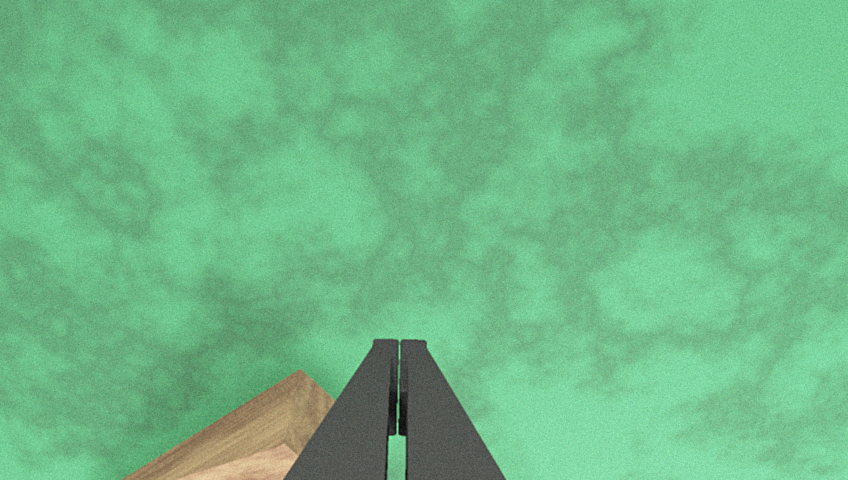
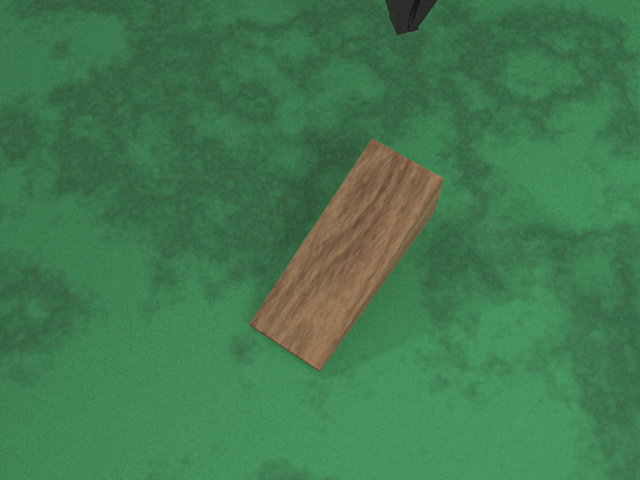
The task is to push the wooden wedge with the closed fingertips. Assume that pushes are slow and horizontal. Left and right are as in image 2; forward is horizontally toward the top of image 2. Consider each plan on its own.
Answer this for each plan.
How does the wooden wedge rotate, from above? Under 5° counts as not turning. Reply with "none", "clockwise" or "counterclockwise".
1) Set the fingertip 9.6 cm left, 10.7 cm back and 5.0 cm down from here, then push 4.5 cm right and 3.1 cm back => counterclockwise
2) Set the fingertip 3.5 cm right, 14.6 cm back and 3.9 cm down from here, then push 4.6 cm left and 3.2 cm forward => none
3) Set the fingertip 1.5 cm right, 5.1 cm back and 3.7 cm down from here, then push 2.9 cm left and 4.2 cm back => none
